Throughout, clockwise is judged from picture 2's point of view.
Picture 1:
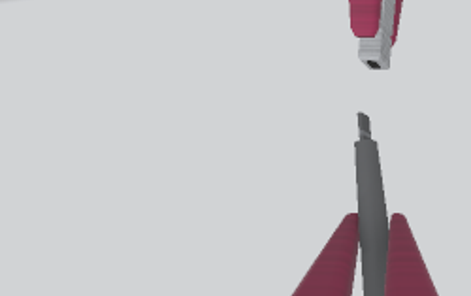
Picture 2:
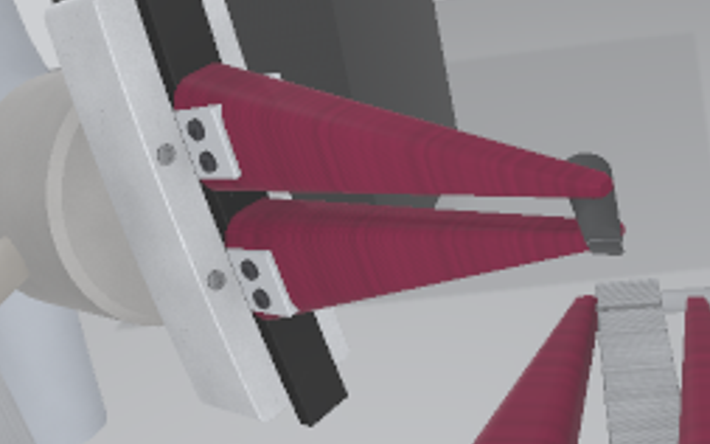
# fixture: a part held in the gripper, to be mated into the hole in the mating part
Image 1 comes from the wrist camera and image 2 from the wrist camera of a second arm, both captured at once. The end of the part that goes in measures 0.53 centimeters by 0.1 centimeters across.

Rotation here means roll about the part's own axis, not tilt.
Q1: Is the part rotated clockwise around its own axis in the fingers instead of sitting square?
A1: Yes

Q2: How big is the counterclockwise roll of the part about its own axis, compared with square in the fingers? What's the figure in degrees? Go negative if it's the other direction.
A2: -17
